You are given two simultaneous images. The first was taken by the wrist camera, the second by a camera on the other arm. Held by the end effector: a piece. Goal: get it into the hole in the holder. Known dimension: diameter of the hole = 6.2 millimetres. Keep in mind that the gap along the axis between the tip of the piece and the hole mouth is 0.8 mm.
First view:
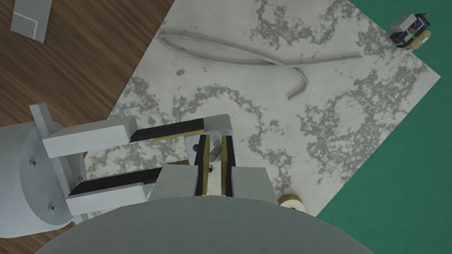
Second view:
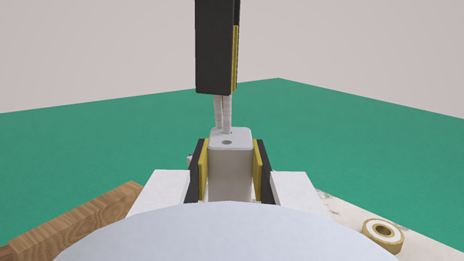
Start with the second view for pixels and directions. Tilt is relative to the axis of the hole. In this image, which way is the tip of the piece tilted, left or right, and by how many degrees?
Right, 3.6 degrees
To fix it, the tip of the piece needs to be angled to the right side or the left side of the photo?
It needs to be angled to the left side.
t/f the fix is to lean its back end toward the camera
false
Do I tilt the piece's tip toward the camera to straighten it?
Yes.
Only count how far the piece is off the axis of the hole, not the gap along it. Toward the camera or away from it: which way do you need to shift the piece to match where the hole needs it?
Toward
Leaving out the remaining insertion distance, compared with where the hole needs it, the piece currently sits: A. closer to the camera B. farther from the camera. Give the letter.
B
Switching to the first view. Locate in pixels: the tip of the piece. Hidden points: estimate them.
(227, 136)
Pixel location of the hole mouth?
(196, 148)
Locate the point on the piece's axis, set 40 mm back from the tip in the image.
(211, 157)
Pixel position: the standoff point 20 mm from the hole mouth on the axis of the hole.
(194, 159)
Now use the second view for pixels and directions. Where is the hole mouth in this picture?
(226, 142)
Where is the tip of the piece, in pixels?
(219, 127)
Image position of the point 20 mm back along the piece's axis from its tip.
(217, 99)
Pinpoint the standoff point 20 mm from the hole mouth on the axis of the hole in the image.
(226, 107)
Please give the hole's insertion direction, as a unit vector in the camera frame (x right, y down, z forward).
[-0.02, 0.94, 0.35]
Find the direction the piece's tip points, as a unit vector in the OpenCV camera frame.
[0.04, 0.82, 0.56]
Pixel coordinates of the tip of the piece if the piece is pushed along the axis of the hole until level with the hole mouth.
(219, 128)
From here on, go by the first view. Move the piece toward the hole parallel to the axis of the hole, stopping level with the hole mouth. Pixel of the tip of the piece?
(227, 136)
